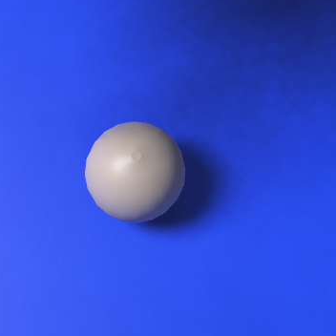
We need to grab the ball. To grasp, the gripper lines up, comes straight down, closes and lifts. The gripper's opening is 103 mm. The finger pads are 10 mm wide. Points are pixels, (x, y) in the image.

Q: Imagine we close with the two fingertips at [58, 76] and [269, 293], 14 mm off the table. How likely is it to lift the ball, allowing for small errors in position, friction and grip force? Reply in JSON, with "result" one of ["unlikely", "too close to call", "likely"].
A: {"result": "likely"}
